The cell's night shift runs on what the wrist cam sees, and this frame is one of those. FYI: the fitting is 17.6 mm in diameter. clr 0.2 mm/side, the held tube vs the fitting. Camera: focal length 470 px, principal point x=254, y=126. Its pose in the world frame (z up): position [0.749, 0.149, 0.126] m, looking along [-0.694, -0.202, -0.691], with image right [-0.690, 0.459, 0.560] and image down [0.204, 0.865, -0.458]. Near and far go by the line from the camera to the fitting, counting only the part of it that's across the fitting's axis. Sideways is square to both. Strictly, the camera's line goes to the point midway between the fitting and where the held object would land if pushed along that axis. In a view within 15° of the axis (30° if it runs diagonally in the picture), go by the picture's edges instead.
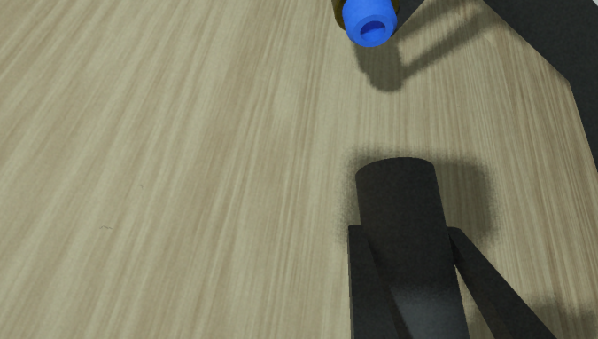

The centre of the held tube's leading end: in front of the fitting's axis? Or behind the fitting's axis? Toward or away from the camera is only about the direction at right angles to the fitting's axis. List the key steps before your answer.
Leading end at x=393, y=172, fitting at x=372, y=31
Gap along the axis ≈ 53.1 mm
Pushed straight on, it lands at x=362, y=52
Its miss has a component of 16.8 px away from the viewer
Scale that way ≈ 2.19 px/mm
Offset = 16.8 / 2.19 = 7.7 mm
=> behind

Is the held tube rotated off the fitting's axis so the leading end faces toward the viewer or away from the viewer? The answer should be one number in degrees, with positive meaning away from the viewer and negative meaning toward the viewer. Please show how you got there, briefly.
If it were straight, the held tube would be seen about 56° from end-on
It's seen about 69° from end-on
Its back end leans 69 - 56 = 13° away from the viewer, so its leading end points toward the viewer
=> -13

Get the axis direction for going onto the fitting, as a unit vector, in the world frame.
[-0.61, -0.79, -0.12]

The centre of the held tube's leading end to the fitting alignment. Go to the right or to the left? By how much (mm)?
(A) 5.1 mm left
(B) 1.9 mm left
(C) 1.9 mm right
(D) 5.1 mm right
D

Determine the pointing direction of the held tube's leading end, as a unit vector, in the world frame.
[-0.50, -0.86, 0.07]

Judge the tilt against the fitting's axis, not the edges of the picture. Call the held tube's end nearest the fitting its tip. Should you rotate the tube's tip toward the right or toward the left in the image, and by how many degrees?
Toward the left, 5°

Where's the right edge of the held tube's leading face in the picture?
x=434, y=166

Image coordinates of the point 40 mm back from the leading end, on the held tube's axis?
x=418, y=325

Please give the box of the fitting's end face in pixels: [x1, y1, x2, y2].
[352, 14, 393, 47]

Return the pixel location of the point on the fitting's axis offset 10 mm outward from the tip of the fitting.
x=378, y=49

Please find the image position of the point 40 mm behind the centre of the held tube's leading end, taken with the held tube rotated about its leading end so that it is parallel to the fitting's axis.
x=430, y=316

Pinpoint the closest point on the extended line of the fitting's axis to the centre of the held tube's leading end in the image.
x=408, y=152

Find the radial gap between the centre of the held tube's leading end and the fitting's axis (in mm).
9.2 mm
